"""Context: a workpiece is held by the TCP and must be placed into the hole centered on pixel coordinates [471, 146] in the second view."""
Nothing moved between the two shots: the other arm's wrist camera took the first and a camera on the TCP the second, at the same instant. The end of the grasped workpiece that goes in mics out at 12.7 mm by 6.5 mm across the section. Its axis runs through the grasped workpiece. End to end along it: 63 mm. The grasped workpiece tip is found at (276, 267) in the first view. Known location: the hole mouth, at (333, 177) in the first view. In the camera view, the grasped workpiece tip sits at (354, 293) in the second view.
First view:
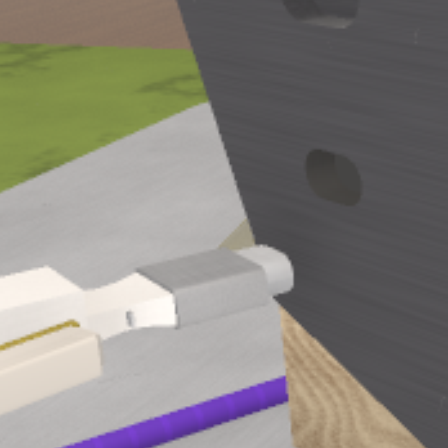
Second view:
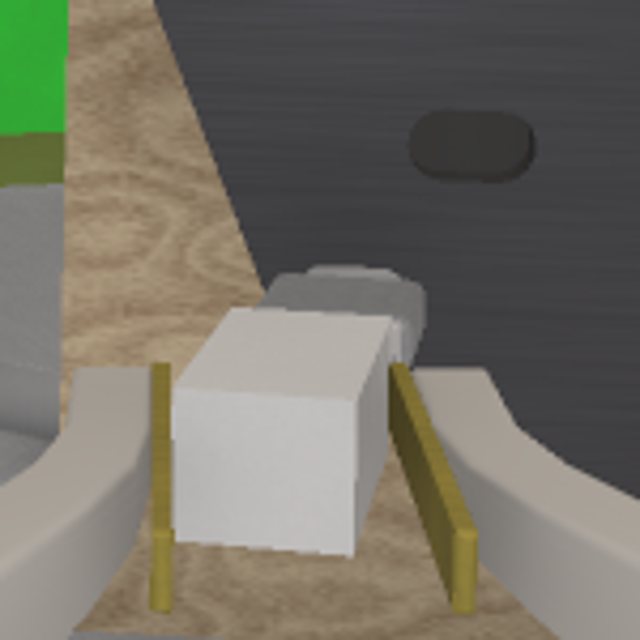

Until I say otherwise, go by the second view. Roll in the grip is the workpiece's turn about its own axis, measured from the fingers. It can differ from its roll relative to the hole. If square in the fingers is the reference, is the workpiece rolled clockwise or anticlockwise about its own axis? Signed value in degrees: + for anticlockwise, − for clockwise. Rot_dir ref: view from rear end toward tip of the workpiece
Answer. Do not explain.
0
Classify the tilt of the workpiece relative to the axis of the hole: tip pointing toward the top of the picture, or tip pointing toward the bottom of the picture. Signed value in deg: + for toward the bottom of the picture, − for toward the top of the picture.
1
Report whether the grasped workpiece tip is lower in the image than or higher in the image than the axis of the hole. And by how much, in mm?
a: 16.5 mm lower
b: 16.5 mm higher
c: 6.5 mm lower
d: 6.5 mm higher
a
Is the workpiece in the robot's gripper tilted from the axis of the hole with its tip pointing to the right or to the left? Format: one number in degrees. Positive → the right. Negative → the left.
9
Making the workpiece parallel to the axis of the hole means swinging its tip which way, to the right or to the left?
left
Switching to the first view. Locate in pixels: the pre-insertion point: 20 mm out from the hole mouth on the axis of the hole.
(226, 208)
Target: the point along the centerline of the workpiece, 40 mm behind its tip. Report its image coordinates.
(37, 327)
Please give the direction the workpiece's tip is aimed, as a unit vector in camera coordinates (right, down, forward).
[0.81, -0.19, 0.56]
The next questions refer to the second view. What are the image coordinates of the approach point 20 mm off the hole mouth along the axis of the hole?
(489, 181)
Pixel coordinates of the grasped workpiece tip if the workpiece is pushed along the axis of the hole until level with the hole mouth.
(353, 285)
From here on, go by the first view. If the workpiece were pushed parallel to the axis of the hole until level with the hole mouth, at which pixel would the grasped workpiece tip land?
(294, 261)
